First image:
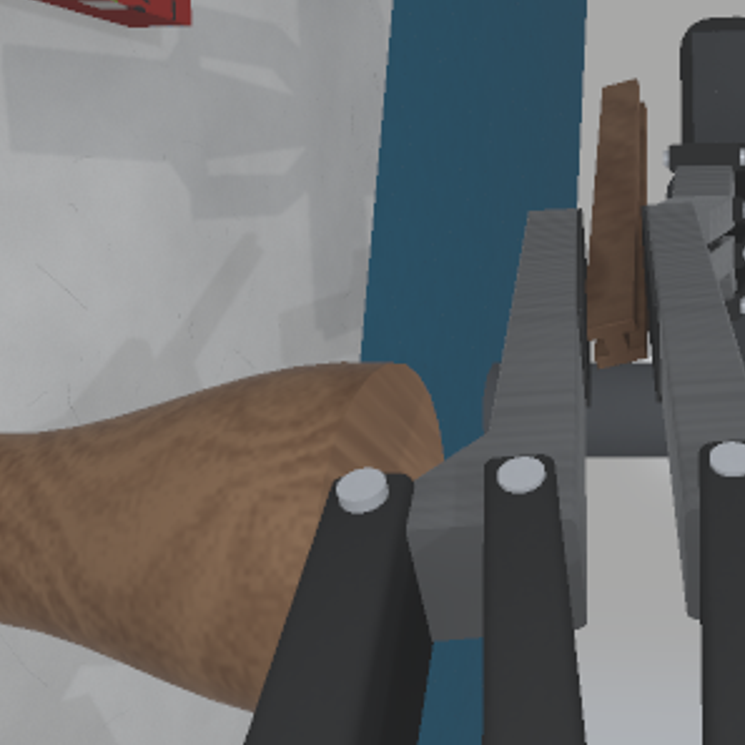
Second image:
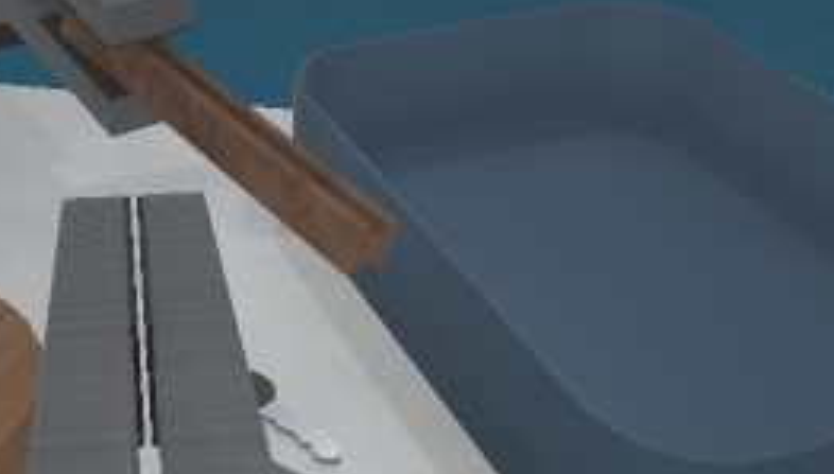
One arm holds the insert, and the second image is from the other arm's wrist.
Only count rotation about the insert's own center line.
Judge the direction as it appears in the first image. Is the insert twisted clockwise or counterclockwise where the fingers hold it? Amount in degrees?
Counterclockwise, 15°
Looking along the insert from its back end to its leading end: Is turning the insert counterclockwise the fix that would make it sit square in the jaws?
No
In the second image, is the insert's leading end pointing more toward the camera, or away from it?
Toward
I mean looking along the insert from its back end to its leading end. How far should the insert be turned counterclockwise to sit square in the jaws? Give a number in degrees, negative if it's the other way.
-15
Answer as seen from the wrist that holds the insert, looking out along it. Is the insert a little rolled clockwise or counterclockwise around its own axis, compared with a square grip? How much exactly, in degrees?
Counterclockwise, 15°
